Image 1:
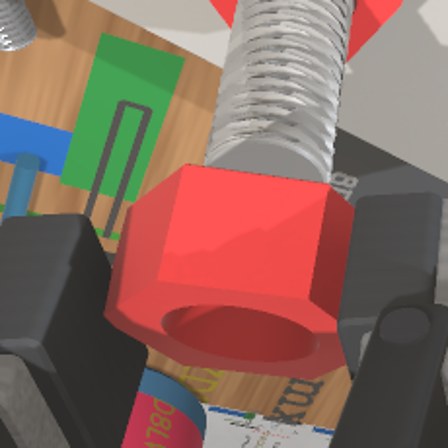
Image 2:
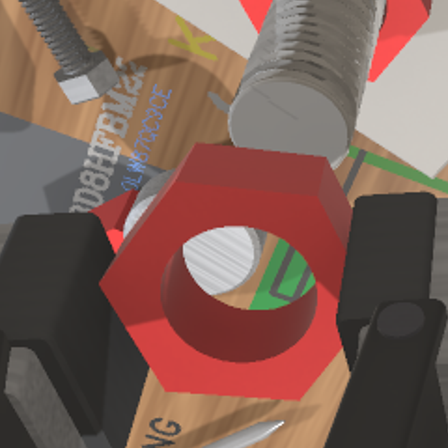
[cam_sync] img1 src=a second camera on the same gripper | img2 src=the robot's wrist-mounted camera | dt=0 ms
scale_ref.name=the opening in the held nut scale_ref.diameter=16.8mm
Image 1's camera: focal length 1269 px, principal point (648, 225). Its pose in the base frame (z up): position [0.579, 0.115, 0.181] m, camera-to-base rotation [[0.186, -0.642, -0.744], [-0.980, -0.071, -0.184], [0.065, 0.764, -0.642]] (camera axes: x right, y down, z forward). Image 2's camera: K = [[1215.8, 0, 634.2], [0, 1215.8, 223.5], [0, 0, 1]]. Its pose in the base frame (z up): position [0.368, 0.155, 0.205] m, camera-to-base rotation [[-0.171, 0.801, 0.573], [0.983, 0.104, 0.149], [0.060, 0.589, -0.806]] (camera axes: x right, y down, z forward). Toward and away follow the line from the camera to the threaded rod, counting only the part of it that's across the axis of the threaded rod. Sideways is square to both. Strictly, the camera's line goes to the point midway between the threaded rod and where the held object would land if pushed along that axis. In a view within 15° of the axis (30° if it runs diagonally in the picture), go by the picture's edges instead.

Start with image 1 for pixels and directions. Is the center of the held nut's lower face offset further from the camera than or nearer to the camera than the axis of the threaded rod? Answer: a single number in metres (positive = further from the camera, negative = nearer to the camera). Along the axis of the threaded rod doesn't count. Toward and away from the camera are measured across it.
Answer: -0.0085
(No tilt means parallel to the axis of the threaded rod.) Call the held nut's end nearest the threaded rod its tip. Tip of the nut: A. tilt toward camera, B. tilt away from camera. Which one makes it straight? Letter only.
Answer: B
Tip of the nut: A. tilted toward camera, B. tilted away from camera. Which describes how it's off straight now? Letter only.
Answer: A
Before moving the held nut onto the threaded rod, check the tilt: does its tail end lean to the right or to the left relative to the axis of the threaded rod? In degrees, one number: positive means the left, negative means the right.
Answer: 1
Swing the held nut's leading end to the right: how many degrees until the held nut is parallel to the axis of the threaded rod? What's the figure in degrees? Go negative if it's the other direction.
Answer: -1
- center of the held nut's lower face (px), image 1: (263, 224)
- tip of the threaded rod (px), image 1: (265, 182)
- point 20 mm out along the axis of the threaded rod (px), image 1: (243, 310)
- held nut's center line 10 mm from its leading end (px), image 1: (247, 304)
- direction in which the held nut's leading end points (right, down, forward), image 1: [0.04, -0.89, 0.45]
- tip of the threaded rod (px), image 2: (289, 131)
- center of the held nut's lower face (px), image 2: (255, 248)
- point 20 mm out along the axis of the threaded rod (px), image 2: (259, 224)
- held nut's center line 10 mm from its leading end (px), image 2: (244, 282)
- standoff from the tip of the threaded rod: 0.0137 m
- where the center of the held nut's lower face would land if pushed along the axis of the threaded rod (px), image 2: (275, 184)
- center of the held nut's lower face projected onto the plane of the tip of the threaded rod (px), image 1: (278, 137)
